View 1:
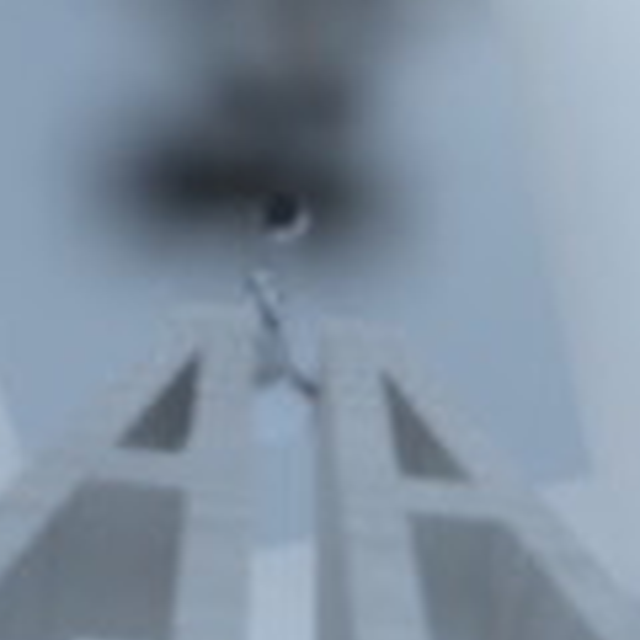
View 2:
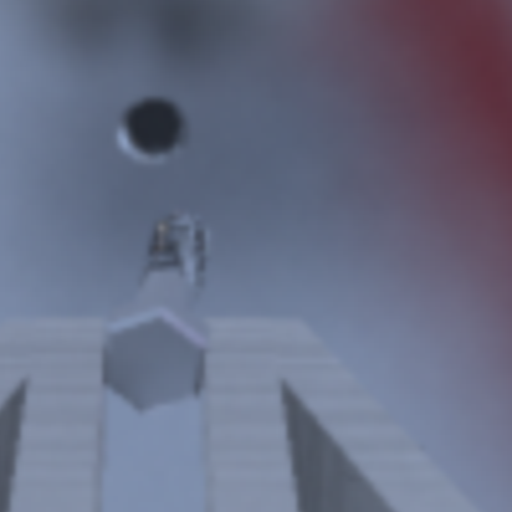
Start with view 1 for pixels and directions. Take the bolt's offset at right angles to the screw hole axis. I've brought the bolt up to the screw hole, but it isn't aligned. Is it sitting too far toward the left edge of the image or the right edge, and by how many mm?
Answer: The left edge, 1.4 mm
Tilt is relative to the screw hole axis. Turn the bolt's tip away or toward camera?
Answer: away
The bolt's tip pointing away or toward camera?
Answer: toward
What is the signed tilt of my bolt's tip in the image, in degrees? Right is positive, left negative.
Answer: -4.6°
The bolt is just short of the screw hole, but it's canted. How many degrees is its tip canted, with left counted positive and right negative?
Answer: +4.6°
